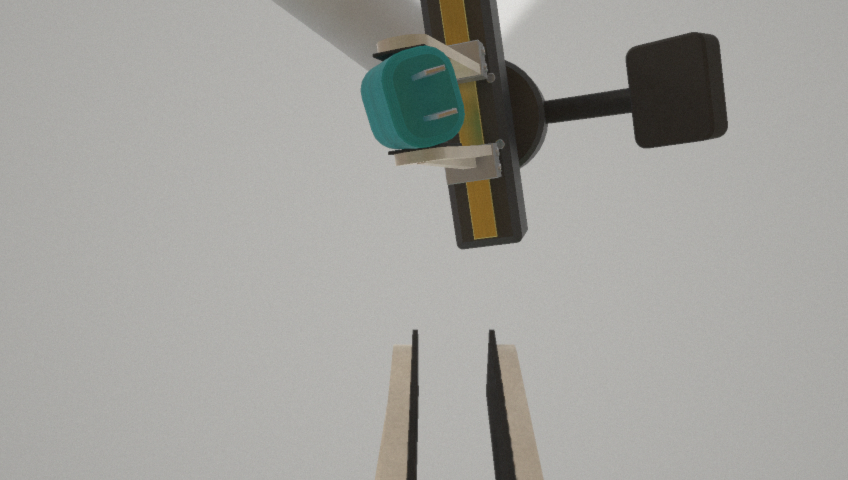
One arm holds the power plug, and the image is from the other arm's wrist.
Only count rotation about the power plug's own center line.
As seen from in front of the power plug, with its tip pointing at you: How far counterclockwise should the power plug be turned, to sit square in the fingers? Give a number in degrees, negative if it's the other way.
-9

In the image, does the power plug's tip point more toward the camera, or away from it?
Toward
